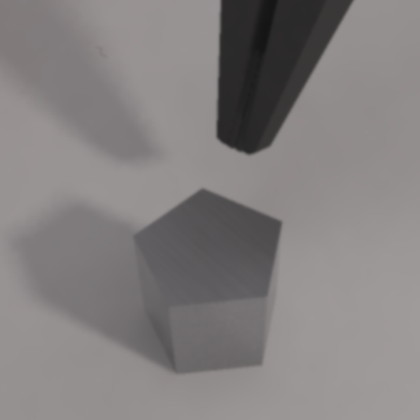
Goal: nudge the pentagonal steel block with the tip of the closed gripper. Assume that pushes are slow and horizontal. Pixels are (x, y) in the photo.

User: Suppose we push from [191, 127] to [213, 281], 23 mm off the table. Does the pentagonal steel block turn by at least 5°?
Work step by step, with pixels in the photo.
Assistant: In the photo, it goes mostly down.
The center of mass is at [211, 286]. Projected to the push's height, it's at [211, 274].
The push's line passes through the center of mass.
Pushing down, through the center of mass, slides it with almost no turn.
Answer: No.
